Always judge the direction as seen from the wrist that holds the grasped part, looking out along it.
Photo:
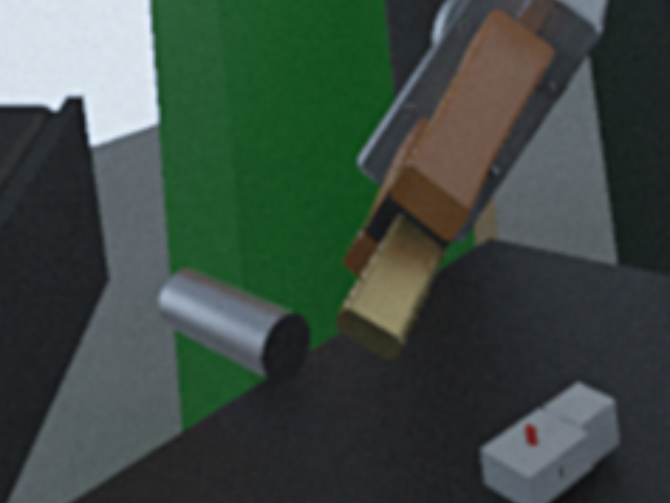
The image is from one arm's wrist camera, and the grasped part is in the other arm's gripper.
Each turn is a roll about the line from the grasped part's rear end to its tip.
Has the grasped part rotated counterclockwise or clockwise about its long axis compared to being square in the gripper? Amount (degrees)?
Clockwise, 10 degrees
